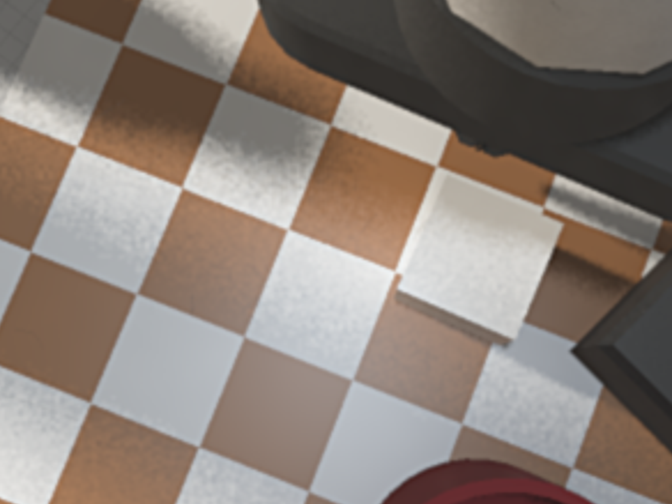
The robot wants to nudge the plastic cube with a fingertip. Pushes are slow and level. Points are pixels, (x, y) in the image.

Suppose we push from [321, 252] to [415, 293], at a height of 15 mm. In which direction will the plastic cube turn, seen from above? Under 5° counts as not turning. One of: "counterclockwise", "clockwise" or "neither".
counterclockwise
